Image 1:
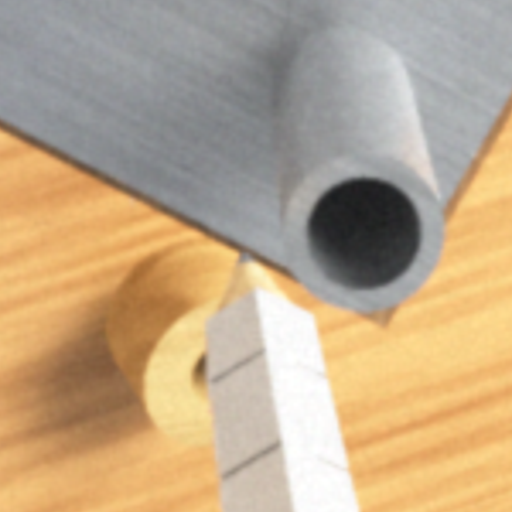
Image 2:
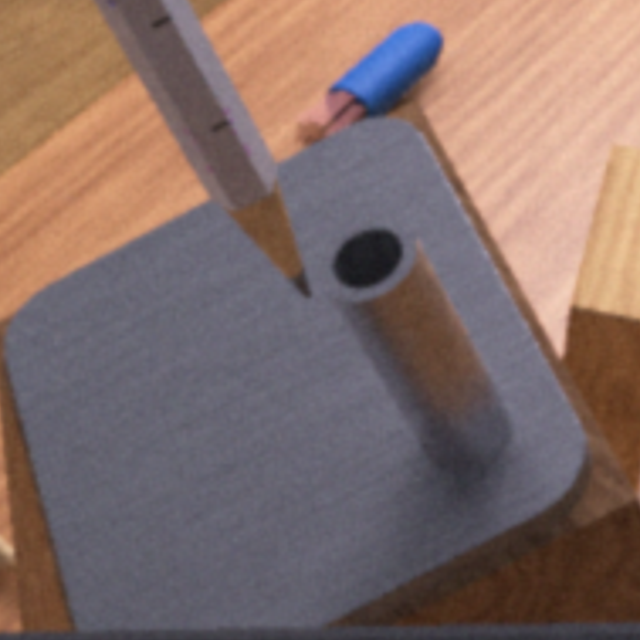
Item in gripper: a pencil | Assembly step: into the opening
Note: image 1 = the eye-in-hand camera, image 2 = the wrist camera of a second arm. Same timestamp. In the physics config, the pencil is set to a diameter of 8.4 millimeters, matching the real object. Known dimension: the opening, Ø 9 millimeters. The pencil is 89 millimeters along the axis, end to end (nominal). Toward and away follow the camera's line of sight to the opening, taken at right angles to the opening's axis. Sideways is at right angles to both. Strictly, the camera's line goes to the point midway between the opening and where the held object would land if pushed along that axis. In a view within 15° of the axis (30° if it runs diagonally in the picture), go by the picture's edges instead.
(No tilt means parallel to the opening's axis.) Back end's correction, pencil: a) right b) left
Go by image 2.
b
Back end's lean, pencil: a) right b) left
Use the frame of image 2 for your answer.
a
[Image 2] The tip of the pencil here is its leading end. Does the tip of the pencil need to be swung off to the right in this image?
Yes.
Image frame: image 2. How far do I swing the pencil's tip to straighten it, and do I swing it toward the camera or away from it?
2°, away from the camera
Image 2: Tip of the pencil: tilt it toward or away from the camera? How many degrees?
Away, 2°
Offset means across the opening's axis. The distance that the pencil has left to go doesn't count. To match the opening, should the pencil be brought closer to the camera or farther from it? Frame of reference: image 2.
Farther
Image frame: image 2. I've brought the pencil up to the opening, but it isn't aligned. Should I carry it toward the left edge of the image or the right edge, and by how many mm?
The right edge, 8 mm
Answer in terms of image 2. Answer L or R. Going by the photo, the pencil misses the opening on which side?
L
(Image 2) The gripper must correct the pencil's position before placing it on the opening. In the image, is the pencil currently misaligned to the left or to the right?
To the left
